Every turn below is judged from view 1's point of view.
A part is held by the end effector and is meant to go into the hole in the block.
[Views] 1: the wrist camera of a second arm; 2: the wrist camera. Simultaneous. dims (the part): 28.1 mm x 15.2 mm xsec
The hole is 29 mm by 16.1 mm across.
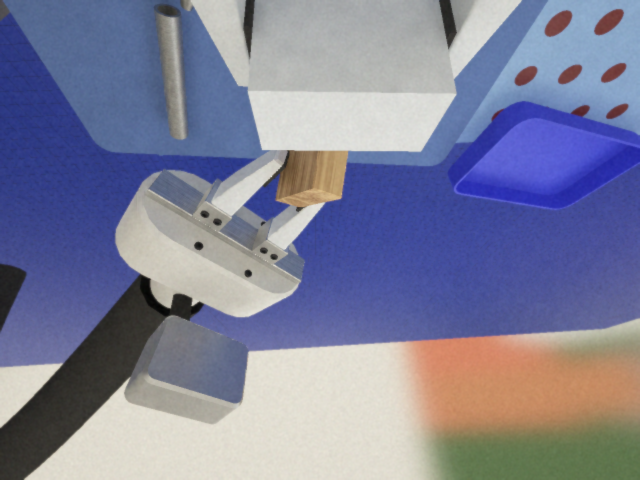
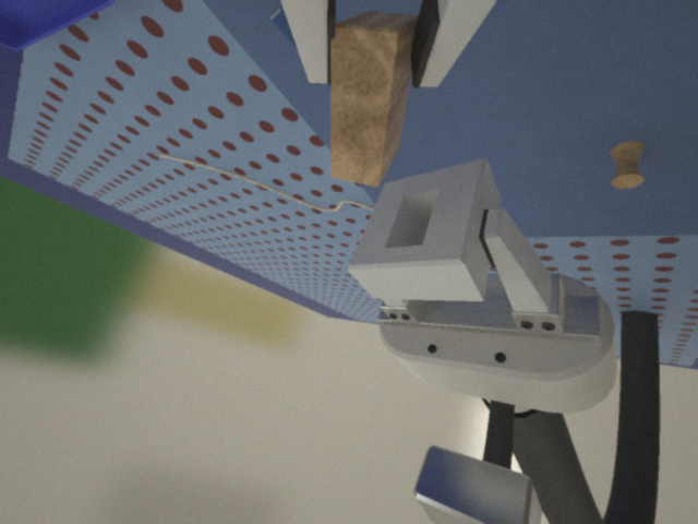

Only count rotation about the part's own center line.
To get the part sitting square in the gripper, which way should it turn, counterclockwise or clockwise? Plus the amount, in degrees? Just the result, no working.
Clockwise, 20°
